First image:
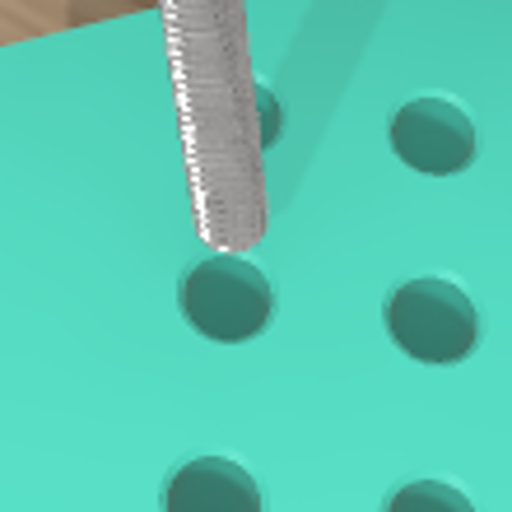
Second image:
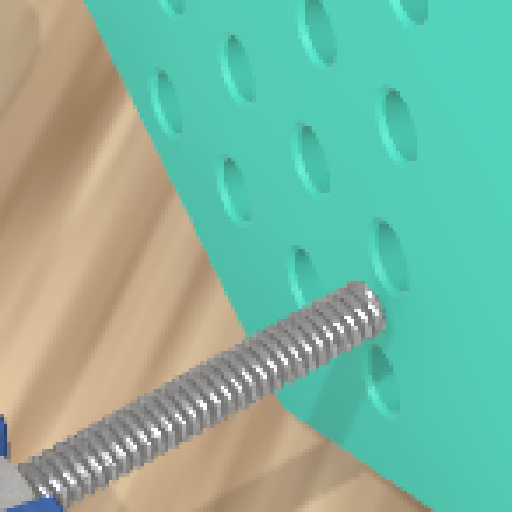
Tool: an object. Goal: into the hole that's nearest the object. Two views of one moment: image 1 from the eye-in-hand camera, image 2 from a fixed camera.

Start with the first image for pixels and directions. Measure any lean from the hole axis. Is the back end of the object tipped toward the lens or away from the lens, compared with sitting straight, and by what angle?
Away from the lens, 5°
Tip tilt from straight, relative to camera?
5° toward the camera.
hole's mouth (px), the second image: [388, 258]
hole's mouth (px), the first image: [228, 294]
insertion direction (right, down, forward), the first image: [-0.02, 0.63, 0.77]
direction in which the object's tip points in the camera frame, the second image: [0.79, -0.44, 0.43]
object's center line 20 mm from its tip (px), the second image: [197, 400]
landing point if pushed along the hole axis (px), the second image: [386, 299]
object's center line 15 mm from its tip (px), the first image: [216, 111]
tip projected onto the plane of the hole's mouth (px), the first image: [229, 233]
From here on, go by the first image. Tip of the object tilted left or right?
Right
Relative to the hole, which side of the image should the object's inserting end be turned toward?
Left
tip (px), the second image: [368, 305]
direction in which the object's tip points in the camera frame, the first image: [0.12, 0.71, 0.70]
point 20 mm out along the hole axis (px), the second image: [198, 319]
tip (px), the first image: [231, 222]
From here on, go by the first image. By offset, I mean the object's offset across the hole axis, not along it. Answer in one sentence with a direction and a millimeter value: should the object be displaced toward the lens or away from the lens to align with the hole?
It should be displaced 5 mm toward the lens.
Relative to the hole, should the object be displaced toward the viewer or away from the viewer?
Toward the viewer
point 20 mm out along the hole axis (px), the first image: [248, 174]
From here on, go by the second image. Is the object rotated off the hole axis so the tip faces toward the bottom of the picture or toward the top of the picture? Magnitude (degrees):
10° up
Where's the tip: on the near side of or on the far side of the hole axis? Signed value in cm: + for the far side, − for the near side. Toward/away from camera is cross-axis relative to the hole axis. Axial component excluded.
0.4
